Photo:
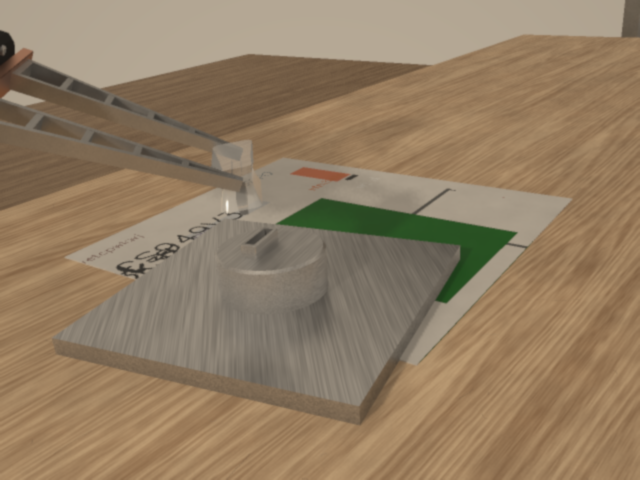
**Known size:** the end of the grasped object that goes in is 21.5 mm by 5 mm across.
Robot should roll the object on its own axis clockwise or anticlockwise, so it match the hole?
clockwise

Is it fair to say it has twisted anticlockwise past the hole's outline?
Yes

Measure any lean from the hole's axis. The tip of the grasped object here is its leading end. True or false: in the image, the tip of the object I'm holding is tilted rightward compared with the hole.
True

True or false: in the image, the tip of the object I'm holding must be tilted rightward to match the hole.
False

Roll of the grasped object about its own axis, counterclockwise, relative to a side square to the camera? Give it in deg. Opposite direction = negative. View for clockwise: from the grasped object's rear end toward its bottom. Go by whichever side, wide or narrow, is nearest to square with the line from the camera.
-4.7

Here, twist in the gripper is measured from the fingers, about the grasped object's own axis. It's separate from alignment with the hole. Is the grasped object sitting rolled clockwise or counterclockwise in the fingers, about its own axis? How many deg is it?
0.5° counterclockwise

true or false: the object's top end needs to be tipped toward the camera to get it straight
false

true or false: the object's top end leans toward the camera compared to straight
true
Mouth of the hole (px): x=259, y=236
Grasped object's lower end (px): x=244, y=208
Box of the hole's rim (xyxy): [244, 228, 273, 244]
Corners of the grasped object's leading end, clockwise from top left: x=240, y=202, x=248, y=201, x=248, y=214, x=241, y=215
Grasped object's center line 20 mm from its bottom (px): x=236, y=174
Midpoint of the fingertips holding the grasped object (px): x=241, y=168
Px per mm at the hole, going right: 1.8
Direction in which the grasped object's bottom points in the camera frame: [0.16, 0.87, 0.47]
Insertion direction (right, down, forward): [0.07, 0.91, 0.40]
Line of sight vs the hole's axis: 67.4°
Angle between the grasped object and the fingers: 59.6°
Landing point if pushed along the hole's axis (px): x=248, y=237
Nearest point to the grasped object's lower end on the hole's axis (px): x=256, y=206
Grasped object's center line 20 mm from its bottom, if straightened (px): x=240, y=173
